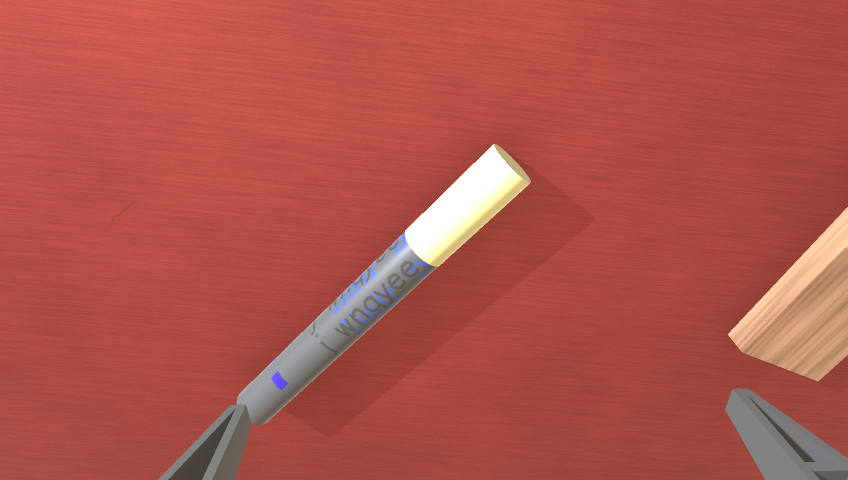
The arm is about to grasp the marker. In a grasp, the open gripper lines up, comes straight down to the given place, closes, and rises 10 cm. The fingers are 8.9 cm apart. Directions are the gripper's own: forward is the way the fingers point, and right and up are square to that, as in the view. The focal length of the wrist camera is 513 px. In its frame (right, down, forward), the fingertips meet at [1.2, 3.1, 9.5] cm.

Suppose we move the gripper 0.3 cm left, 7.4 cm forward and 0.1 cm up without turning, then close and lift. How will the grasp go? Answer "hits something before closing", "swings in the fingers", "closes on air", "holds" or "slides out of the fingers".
slides out of the fingers

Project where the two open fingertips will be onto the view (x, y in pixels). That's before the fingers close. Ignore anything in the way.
[305, 223] and [593, 213]
